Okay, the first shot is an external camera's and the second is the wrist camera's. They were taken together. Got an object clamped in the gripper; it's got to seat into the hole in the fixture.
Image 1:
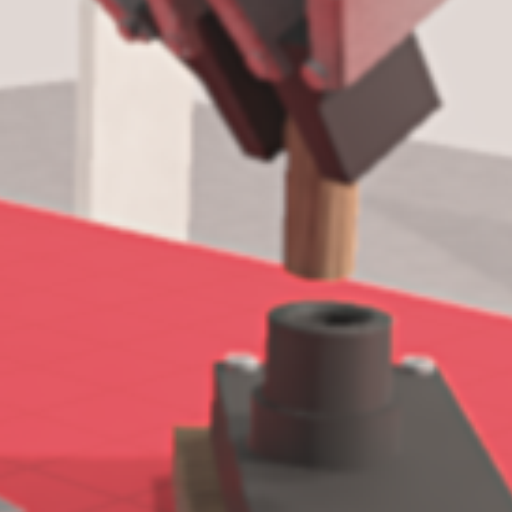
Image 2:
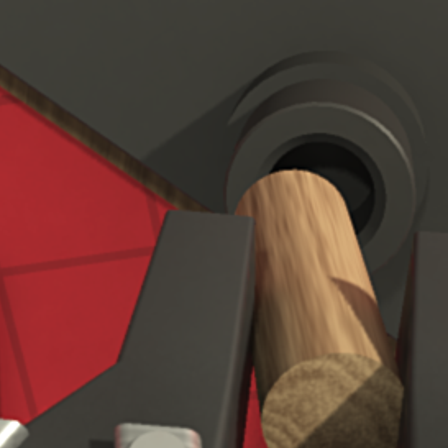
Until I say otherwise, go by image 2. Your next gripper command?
Tilt the object's tail end 9° left and 6° to the near side, pivoting on its leading end. Shift the object 2.8 mm right and 1.2 mm to the near side. Then slide it straight in.
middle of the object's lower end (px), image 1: (318, 267)
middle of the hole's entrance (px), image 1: (330, 314)
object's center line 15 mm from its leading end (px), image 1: (321, 190)
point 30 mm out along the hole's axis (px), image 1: (337, 151)
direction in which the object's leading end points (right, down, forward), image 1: [-0.03, 0.93, 0.38]
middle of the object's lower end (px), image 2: (291, 224)
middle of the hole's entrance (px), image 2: (319, 199)
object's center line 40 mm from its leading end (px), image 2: (332, 401)
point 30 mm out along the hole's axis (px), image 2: (309, 277)
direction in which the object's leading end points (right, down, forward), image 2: [-0.12, -0.49, 0.86]
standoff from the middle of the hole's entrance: 8.3 mm
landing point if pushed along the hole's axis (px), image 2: (294, 204)
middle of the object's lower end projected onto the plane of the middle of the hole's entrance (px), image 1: (316, 311)
